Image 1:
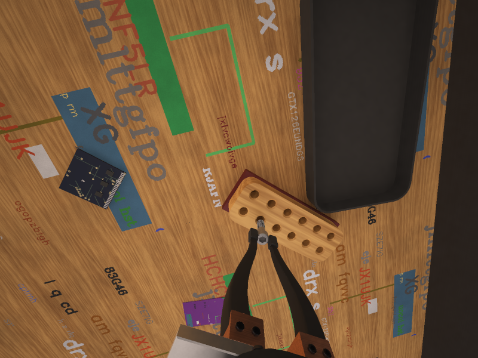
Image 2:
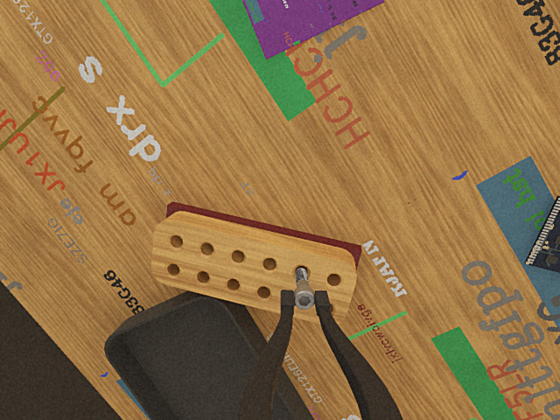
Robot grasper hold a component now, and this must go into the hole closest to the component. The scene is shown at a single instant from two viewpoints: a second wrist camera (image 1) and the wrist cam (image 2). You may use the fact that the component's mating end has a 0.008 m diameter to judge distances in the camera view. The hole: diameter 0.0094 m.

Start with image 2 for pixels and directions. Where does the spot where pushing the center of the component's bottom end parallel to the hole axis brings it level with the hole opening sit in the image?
(301, 271)
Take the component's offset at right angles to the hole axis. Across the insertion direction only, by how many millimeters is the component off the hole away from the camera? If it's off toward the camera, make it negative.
-1 mm
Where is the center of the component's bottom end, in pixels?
(301, 273)
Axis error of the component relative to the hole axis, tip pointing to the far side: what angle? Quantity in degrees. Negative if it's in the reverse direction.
2
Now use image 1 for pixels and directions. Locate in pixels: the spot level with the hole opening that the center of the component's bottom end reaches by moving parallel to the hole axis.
(260, 221)
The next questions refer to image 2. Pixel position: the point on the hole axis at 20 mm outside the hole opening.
(298, 287)
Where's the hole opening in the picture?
(301, 273)
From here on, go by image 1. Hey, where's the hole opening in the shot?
(260, 220)
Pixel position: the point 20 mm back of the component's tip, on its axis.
(261, 231)
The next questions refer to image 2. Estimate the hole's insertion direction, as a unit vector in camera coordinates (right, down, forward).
[0.15, -0.29, 0.95]
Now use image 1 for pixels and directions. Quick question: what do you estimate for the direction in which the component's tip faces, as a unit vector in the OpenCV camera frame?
[0.00, -0.29, 0.96]
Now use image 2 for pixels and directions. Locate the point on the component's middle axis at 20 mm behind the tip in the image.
(302, 288)
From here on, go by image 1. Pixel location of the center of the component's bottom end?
(260, 222)
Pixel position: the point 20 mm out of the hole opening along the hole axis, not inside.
(264, 229)
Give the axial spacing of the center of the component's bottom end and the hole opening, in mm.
3
